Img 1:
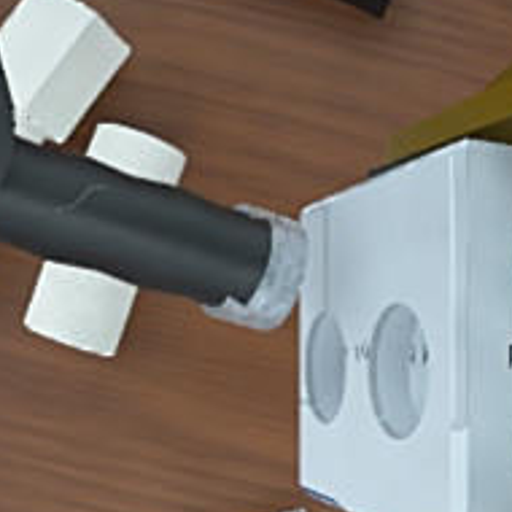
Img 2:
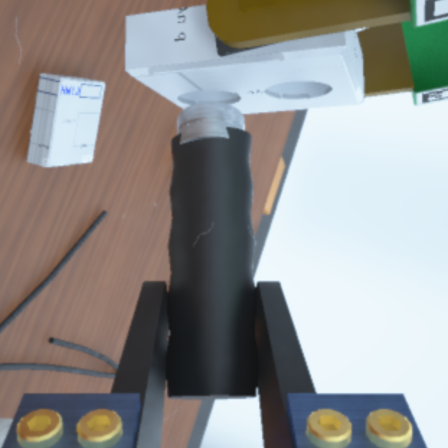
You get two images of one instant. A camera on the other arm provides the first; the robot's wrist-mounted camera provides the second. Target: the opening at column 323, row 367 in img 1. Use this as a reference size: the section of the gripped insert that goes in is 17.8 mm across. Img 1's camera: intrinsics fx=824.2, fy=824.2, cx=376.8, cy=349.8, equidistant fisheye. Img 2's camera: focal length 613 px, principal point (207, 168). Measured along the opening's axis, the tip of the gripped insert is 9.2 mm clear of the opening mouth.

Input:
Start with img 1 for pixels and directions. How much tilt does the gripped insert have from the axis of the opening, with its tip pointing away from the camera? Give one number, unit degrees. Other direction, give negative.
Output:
4.3
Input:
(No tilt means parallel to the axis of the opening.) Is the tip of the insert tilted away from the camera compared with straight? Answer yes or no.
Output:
yes
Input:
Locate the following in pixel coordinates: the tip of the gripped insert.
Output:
(282, 277)
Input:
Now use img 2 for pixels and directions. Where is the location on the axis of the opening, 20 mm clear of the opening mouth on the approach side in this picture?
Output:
(209, 166)
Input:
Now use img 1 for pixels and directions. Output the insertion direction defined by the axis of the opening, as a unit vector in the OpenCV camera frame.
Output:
[0.90, 0.00, 0.43]
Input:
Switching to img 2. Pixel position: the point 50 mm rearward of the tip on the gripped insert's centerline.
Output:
(211, 306)
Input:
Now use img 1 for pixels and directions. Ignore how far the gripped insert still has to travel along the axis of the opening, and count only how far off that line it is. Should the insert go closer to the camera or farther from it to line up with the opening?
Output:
Farther
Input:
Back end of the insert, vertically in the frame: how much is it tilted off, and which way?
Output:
14.6°, up
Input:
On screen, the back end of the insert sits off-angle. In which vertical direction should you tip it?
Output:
Down
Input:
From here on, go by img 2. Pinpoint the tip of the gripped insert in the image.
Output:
(210, 117)
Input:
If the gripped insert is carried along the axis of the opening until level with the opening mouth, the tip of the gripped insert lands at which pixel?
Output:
(210, 84)
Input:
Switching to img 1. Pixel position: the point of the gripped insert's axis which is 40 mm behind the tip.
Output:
(35, 198)
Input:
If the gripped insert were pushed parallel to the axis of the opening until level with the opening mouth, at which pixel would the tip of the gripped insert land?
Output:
(336, 279)
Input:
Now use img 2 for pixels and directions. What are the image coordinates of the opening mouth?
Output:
(209, 98)
